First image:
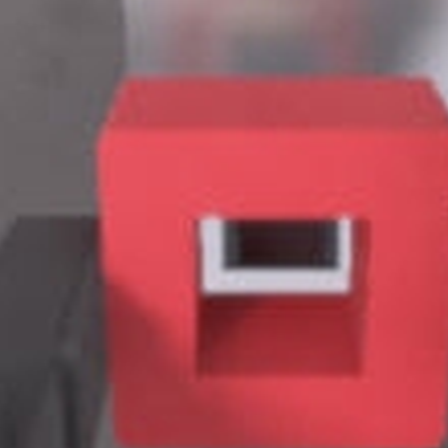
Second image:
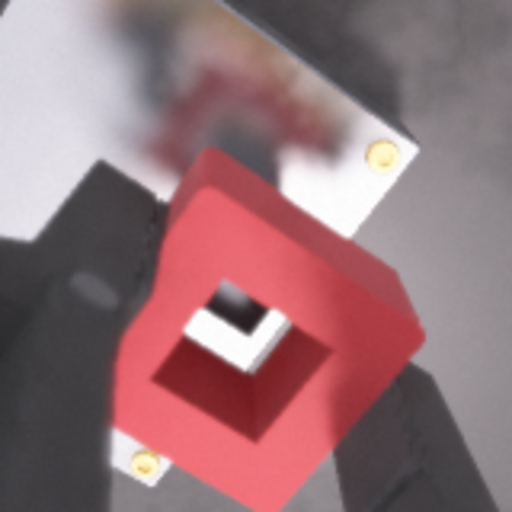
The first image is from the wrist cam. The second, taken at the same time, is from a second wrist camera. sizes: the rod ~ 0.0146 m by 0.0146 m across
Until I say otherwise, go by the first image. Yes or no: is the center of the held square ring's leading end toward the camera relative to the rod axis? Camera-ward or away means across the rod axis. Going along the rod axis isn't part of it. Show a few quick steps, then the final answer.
The first image: leading end at [276, 224], rod at [281, 221]
The second image: leading end at [238, 302], rod at [238, 285]
Let g be the gap along the axis, d the offset away from the first image's camera, and s the offset to the right in the first image
s ≈ -0.6 mm
In the first image it looks 0.3 mm out along the axis: 0.36 g + 0.93 d + 0.01 s = 0.3
In the second image it looks 2.5 mm out along the axis: 0.38 g - 0.78 d - 0.5 s = 2.5
Solving: g = 3.6 mm, d = -1.1 mm
So: Yes

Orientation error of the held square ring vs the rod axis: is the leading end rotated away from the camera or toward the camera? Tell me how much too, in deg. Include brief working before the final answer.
Leading end at [276, 224]
20 mm back along its center line: [280, 295]
If it were straight, that would be at [280, 295]
The difference has a component of 0.1 px away from the camera
At about 8.97 px/mm, that's 0.1 / 8.97 = 0.0 mm
Its back end leans asin(0.0 / 20) = 0° that way
So: 0 degrees

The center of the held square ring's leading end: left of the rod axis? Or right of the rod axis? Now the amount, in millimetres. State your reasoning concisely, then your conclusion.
Leading end at [276, 224], rod at [281, 221]
Gap along the axis ≈ 3.6 mm
Pushed straight on, it lands at [276, 213]
Its miss has a component of 4.9 px left
Scale that way ≈ 8.35 px/mm
Offset = 4.9 / 8.35 = 0.6 mm
So: Left, 0.6 mm
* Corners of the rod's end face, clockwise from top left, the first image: [236, 179], [326, 179], [324, 261], [237, 261]
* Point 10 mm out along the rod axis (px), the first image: [283, 253]
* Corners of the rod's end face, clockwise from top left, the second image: [230, 240], [287, 277], [247, 329], [191, 294]
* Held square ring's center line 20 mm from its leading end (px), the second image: [240, 362]
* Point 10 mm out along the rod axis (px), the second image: [239, 312]
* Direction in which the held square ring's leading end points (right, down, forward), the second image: [0.00, -0.42, 0.91]
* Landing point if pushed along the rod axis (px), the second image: [238, 293]
